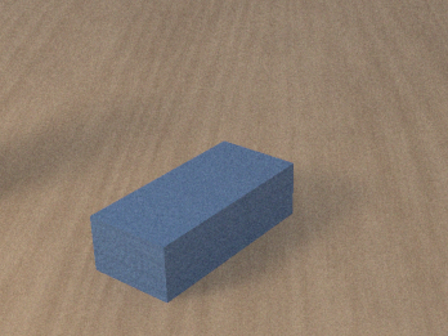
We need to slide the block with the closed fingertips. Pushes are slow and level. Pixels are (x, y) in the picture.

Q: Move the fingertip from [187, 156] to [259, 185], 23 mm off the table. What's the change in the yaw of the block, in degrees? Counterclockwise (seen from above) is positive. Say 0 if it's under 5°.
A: -35
